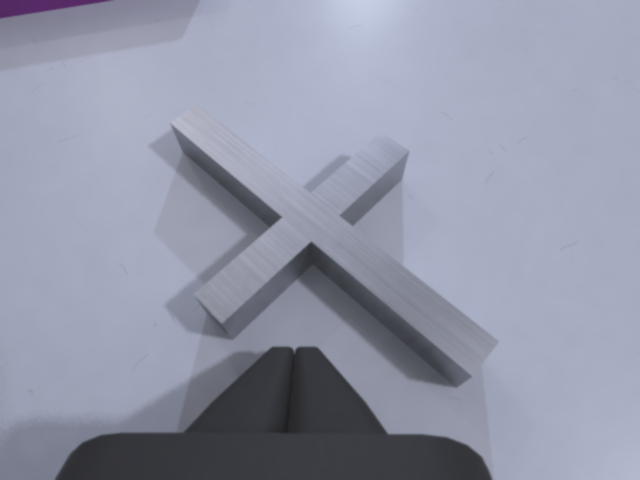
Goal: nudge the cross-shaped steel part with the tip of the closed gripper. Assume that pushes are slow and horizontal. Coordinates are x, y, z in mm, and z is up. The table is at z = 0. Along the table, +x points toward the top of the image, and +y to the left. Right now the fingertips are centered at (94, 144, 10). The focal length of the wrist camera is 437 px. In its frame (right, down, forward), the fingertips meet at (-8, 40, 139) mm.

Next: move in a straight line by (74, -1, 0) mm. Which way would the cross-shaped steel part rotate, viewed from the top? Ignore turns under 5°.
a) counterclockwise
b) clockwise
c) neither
b

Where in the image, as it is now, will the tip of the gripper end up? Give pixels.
(303, 176)
